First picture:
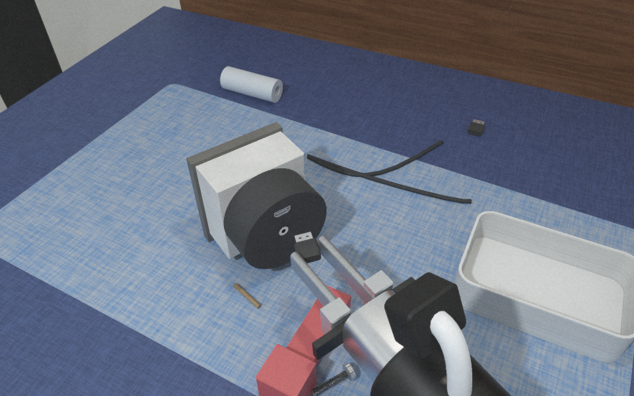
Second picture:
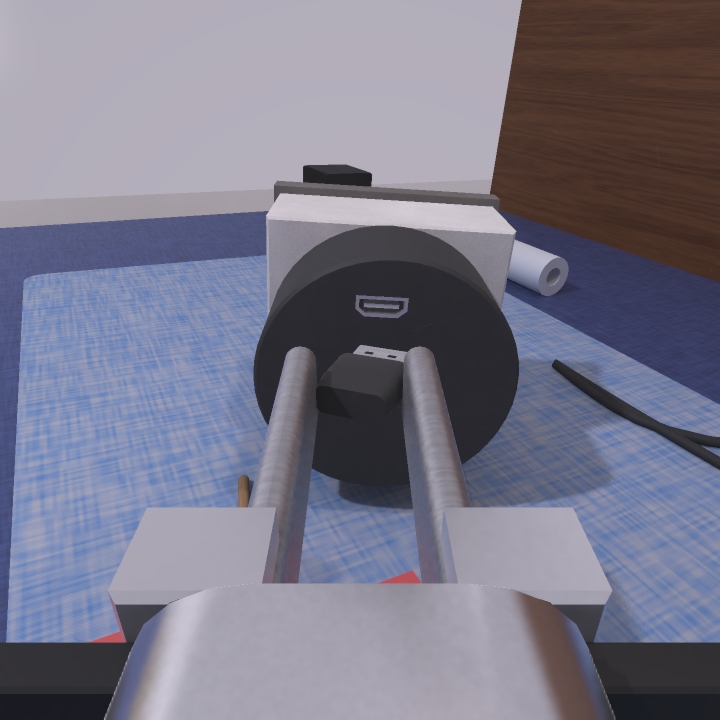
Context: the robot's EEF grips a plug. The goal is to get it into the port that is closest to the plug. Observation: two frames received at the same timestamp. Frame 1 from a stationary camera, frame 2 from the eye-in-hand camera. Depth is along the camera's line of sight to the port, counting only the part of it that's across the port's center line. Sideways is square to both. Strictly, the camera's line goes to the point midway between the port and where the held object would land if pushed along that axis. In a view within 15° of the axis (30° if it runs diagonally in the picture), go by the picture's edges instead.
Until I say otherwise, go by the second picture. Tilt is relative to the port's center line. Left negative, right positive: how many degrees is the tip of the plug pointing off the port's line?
20°
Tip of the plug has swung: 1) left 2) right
2
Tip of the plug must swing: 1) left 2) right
1
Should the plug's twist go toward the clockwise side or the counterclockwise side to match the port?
clockwise
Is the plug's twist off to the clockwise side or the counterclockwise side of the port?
counterclockwise
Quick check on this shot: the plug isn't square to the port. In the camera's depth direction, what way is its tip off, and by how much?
Away from the camera, 4°
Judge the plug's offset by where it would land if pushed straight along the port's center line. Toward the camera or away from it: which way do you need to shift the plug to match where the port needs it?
Toward
